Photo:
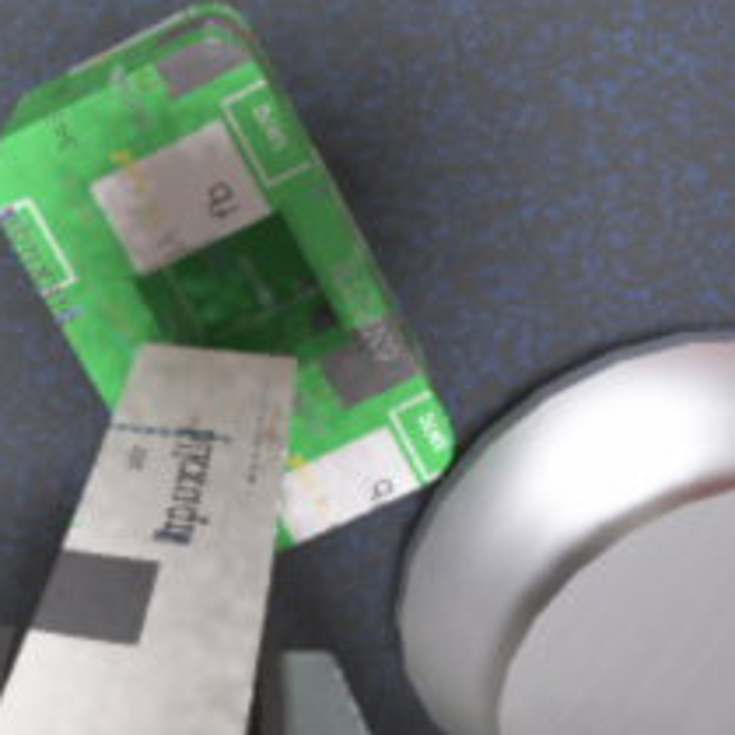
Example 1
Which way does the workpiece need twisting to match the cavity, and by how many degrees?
Counterclockwise, 32°

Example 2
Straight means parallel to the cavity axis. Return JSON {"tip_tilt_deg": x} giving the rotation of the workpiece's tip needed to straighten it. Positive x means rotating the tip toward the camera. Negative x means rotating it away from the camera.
{"tip_tilt_deg": -2}

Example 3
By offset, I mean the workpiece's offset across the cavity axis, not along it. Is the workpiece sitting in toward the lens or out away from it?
out

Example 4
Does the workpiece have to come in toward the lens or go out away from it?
in

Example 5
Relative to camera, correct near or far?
Near

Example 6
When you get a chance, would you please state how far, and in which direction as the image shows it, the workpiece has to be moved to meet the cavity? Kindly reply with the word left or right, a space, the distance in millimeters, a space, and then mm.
right 4.5 mm

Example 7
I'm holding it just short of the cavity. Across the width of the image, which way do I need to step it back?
To the right.

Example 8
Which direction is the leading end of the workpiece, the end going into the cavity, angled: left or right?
right

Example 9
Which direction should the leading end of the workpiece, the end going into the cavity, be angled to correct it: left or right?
left

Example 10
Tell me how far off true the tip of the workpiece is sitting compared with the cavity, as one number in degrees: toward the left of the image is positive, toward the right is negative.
-6°
